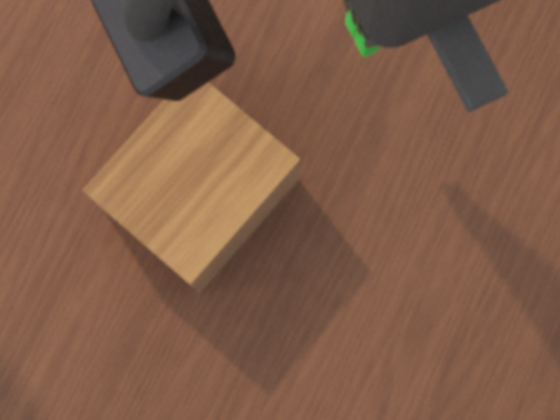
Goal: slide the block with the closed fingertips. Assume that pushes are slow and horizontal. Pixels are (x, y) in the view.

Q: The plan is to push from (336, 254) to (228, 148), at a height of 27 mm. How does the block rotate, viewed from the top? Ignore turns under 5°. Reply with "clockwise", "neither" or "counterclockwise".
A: counterclockwise
